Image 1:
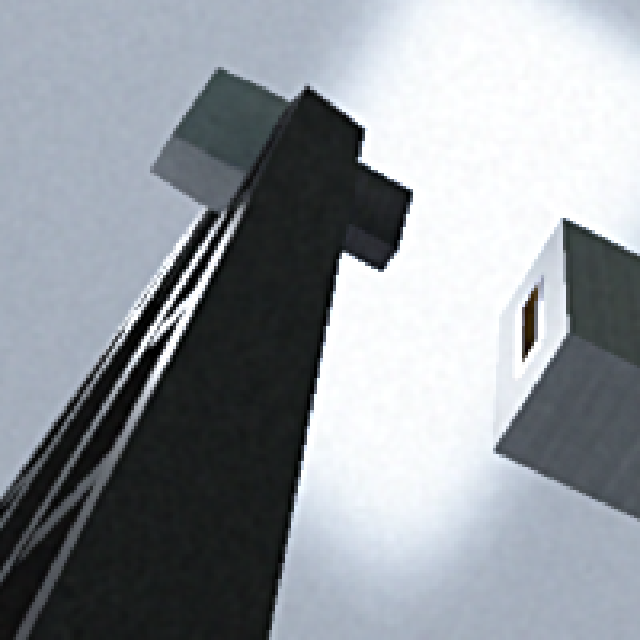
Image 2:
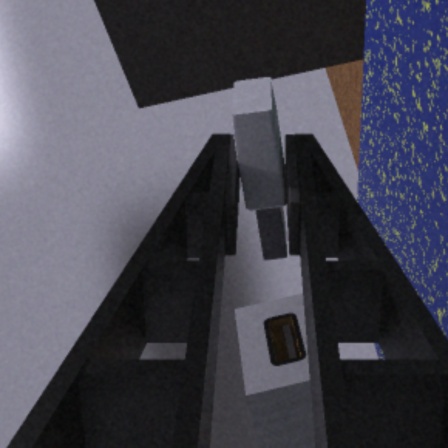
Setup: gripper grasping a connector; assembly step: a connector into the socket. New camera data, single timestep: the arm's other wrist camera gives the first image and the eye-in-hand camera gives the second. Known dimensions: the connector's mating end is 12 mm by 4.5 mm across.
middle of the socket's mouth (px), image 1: x=530, y=323
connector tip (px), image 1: x=399, y=230
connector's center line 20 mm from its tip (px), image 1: x=261, y=157
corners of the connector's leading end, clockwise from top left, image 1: x=415, y=189, x=400, y=249, x=382, y=275, x=398, y=213
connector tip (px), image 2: x=275, y=241
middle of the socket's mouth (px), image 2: x=284, y=338
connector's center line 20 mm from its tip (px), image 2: x=260, y=148
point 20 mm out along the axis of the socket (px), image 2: x=265, y=252
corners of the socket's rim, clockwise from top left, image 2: x=268, y=321, x=291, y=316, x=301, y=356, x=276, y=362
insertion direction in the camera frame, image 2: [0.19, 0.92, 0.34]
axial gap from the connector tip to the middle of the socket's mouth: 20.6 mm
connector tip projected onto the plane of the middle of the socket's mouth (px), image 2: x=293, y=328
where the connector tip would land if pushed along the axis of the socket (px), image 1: x=538, y=299
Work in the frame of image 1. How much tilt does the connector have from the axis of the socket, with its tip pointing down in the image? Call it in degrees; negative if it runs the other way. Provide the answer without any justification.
1.5
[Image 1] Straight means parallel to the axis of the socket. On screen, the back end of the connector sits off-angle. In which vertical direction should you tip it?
Down
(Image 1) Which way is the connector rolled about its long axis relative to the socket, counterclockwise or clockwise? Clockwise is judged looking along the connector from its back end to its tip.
clockwise
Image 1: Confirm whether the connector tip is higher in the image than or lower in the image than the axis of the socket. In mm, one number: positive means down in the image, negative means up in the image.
-3.0
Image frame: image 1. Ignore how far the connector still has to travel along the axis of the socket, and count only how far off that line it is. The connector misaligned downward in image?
No
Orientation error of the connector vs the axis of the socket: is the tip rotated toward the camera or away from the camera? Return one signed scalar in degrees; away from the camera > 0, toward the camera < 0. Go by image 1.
2.5
